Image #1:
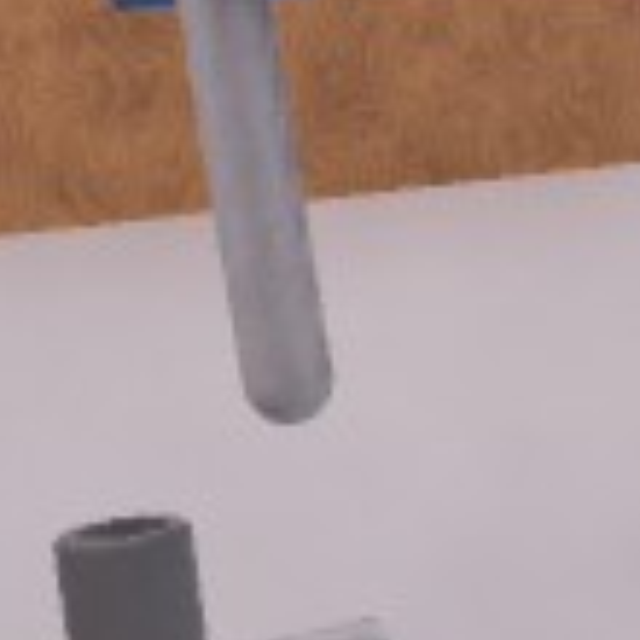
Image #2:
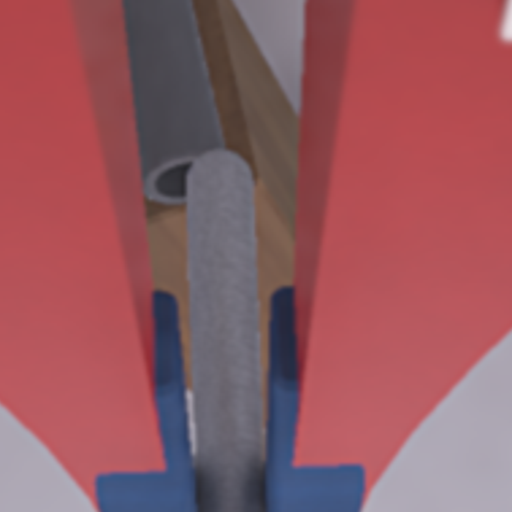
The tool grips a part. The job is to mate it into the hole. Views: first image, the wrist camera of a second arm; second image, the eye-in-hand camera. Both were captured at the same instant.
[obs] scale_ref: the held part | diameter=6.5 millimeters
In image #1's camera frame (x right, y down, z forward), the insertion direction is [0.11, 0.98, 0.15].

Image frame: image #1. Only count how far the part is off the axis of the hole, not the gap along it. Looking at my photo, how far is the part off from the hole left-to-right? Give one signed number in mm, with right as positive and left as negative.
+13.0 mm
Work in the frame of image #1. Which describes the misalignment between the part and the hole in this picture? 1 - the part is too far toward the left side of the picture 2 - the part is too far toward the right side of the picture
2
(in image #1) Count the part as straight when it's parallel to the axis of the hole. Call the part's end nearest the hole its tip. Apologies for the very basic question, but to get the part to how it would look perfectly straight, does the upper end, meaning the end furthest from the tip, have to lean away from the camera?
No
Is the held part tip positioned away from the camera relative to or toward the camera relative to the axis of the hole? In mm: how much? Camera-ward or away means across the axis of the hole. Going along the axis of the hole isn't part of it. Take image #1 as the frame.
Away, 1.1 mm
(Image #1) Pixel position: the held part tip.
[295, 423]
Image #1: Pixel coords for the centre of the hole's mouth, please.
[121, 528]
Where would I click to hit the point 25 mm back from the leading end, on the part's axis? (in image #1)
[236, 75]
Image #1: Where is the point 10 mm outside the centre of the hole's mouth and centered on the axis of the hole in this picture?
[103, 388]
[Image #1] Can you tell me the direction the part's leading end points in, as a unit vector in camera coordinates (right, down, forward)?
[0.17, 0.99, -0.01]
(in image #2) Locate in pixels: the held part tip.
[218, 155]
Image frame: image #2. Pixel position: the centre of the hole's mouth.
[185, 180]
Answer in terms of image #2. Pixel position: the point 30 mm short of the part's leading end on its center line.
[228, 439]
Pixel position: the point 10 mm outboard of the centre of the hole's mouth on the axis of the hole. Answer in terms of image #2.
[204, 262]
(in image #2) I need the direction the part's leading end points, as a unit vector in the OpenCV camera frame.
[-0.03, -0.96, 0.28]
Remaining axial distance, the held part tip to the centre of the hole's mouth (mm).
5.6 mm
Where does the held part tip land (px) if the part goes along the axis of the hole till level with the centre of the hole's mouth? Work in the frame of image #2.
[207, 106]
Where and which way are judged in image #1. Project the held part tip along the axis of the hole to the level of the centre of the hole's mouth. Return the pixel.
[305, 501]
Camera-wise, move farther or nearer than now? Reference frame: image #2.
Farther
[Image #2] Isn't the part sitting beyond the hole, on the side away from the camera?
No
